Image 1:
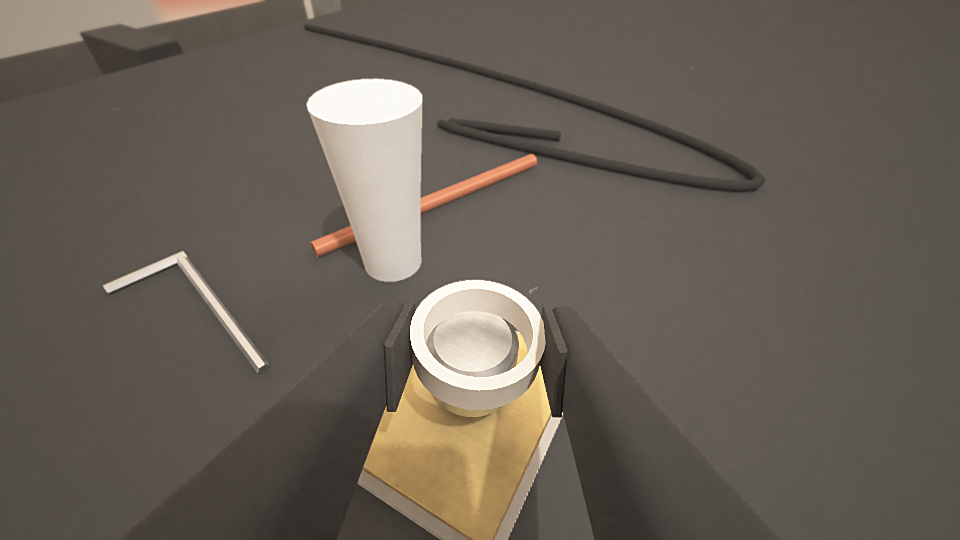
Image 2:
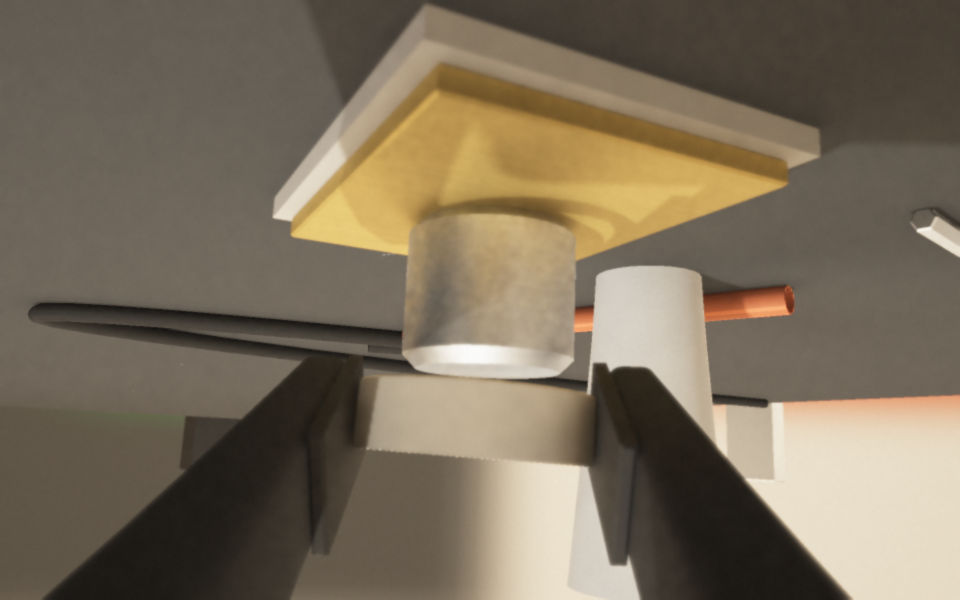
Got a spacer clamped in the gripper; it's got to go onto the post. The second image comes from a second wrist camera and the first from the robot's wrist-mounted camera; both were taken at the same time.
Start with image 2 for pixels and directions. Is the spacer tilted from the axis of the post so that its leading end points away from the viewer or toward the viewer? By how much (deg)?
away, 1°
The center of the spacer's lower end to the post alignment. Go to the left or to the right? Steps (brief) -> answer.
Leading end at (478, 390), post at (487, 371)
Gap along the axis ≈ 3.4 mm
Pushed straight on, it lands at (479, 365)
Its miss has a component of 8.4 px to the left
Scale that way ≈ 6.95 px/mm
Offset = 8.4 / 6.95 = 1.2 mm
Answer: right
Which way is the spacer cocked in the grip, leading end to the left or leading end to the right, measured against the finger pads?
right
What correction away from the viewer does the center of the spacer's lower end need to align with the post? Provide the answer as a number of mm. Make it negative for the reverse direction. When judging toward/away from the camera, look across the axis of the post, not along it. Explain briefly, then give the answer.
Image 2: leading end at (478, 390), post at (487, 371)
Image 1: leading end at (476, 350), post at (472, 337)
Let g be the gap along the axis, d the offset away from image 2's camera, and s the offset to the right in image 2
s ≈ -1.2 mm
In image 2 it looks 2.7 mm out along the axis: 0.99 g + 0.1 d = 2.7
In image 1 it looks -3.4 mm out along the axis: 0.6 g + 0.8 d + 0.03 s = -3.4
Solving: g = 3.4 mm, d = -6.8 mm
Answer: 6.8
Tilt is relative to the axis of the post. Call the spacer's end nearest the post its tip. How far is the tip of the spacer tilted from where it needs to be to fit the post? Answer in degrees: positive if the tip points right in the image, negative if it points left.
+2°
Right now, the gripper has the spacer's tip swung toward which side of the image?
Right
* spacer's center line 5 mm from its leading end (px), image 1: (477, 339)
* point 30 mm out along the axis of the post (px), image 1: (473, 255)
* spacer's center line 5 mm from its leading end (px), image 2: (475, 426)
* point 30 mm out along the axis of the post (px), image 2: (479, 584)
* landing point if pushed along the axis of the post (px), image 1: (476, 358)
